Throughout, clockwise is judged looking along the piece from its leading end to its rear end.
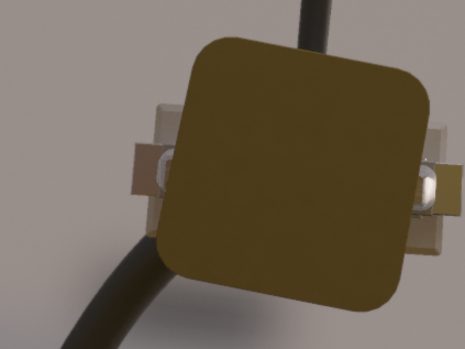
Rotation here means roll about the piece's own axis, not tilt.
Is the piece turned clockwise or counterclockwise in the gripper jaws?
Clockwise

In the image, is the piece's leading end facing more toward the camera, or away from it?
Toward
